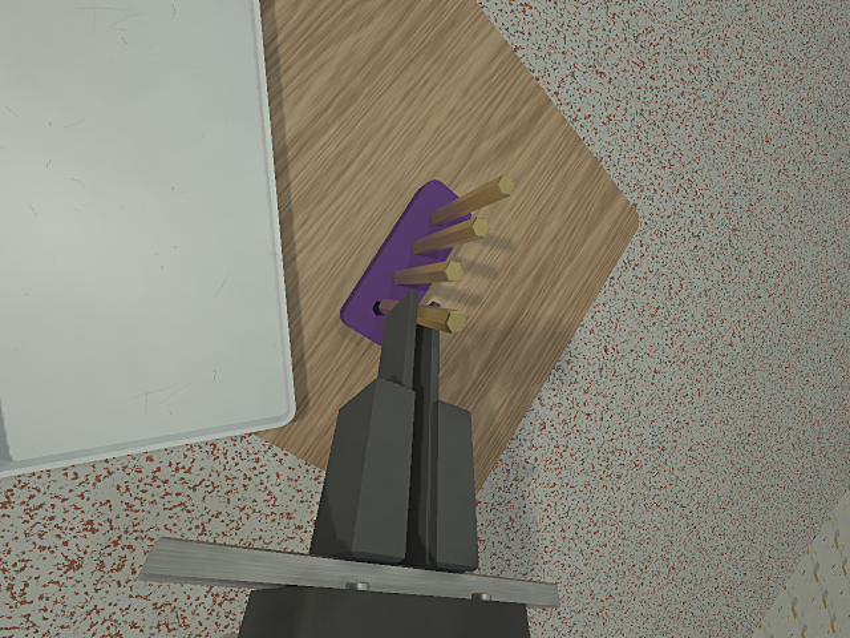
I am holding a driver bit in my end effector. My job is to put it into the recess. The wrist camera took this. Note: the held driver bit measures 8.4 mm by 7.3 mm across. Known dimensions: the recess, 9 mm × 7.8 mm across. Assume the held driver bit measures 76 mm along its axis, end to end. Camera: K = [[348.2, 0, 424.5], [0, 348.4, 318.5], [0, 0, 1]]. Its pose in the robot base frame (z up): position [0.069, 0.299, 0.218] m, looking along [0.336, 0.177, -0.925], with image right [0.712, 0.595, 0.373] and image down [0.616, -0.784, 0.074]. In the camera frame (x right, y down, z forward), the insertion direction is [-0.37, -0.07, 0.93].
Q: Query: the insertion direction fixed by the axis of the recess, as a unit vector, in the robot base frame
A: [0.00, 0.00, -1.00]

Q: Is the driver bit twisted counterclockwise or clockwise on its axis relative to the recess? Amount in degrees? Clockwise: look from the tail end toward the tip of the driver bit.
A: 8 deg counterclockwise

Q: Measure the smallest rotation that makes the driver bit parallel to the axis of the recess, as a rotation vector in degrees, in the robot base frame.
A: [0, -3, 0]

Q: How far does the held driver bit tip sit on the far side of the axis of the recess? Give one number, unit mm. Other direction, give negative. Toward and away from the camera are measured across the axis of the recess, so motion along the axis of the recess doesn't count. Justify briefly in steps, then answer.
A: Tip at (385, 306), recess at (380, 308)
Gap along the axis ≈ 1.9 mm
Pushed straight in, it lands at (384, 306)
Its miss has a component of 4.1 px to the far side
Scale that way ≈ 1.82 px/mm
Offset = 4.1 / 1.82 = 2.3 mm
Final answer: 2.3

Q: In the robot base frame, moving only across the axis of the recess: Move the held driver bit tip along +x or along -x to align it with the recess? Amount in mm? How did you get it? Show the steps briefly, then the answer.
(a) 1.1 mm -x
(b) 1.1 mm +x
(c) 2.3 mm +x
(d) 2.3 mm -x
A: Move toward the bottom of the picture ≈ 1.7 mm, along [0.49, -0.87, 0.00]
Move to the far side ≈ -2.2 mm, along [0.87, 0.49, 0.00]
x: 1.7 × 0.49 + -2.2 × 0.87 = -1.1 mm
Final answer: a

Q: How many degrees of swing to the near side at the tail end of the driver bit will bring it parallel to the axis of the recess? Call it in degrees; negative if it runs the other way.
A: 3

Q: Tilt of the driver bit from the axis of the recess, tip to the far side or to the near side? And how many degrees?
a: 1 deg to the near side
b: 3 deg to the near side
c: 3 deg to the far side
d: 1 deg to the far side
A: b
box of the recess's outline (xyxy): [372, 301, 387, 316]
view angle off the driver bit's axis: 18 deg
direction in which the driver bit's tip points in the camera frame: [-0.41, -0.10, 0.91]
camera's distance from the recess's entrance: 18.7 cm
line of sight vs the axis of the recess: 15 deg
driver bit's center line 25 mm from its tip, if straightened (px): (400, 308)
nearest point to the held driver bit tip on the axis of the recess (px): (381, 308)
